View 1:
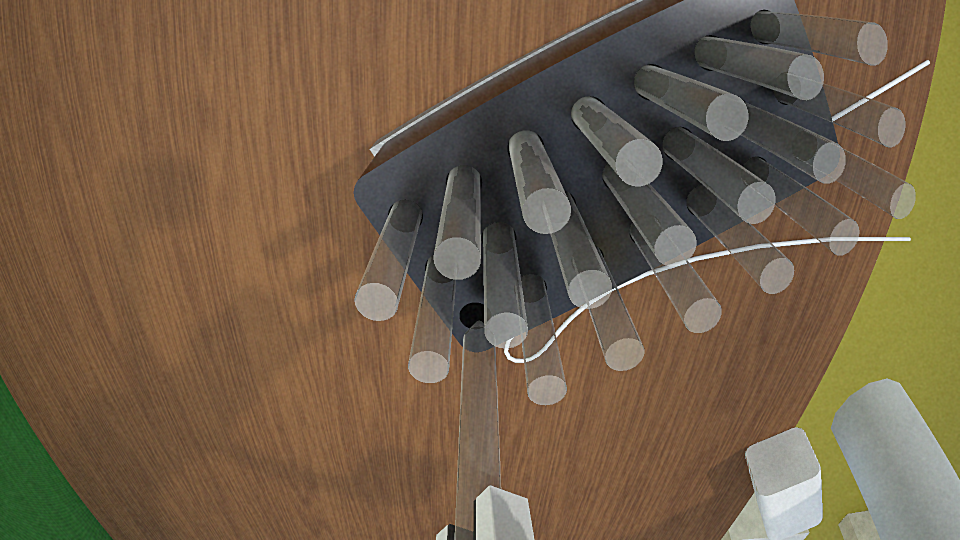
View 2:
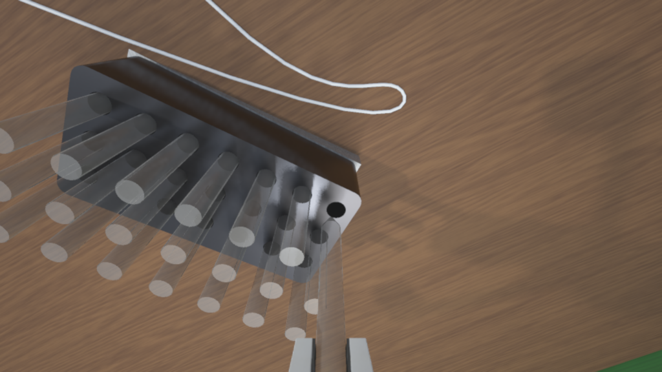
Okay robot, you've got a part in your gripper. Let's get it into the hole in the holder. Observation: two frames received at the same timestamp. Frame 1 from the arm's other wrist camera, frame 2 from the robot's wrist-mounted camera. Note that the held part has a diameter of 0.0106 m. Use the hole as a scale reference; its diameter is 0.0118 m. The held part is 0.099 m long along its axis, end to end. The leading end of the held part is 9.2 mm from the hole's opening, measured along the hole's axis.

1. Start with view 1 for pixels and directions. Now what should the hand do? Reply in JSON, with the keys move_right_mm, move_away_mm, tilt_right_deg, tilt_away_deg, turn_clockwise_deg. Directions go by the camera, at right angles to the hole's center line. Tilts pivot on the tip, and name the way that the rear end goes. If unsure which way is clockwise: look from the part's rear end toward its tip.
{"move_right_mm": -1.4, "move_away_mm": 2.8, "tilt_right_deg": 0, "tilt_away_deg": 0, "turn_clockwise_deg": 0}
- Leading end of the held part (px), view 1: [479, 323]
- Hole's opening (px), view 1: [475, 316]
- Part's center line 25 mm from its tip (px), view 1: [479, 369]
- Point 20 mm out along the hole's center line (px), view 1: [474, 348]
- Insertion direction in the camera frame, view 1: [0.00, -0.47, 0.88]
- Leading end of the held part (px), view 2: [331, 218]
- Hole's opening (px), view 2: [336, 210]
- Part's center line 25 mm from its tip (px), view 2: [331, 246]
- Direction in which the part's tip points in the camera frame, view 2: [0.00, -0.47, 0.88]
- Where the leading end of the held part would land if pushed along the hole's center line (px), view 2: [331, 210]
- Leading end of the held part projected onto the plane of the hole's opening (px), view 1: [479, 309]

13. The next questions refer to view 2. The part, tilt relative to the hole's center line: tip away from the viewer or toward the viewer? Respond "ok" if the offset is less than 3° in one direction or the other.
ok
